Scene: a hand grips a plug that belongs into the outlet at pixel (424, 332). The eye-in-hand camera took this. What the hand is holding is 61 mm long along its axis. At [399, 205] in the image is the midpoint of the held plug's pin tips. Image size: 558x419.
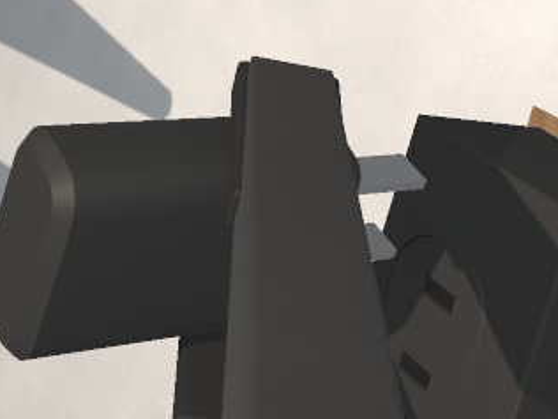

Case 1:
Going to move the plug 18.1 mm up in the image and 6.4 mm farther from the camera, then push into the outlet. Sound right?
No. That move goes the wrong way. Swing the plug's rear end 7° up in the image, pivoting on its leading end. Roll it 13° counterclockwise, as seen from its rear end. Move the plug 18.1 mm down in the image and 6.4 mm farther from the camera. Then push it straight in.
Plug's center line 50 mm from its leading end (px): [97, 236]
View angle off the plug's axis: 50°
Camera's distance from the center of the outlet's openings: 21.7 cm
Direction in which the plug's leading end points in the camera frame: [0.83, 0.05, 0.55]

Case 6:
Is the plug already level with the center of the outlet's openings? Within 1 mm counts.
No
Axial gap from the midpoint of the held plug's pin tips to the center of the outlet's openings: 10.4 mm
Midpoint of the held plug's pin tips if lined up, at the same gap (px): [371, 332]
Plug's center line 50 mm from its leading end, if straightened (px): [99, 186]
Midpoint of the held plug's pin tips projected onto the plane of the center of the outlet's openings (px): [452, 209]
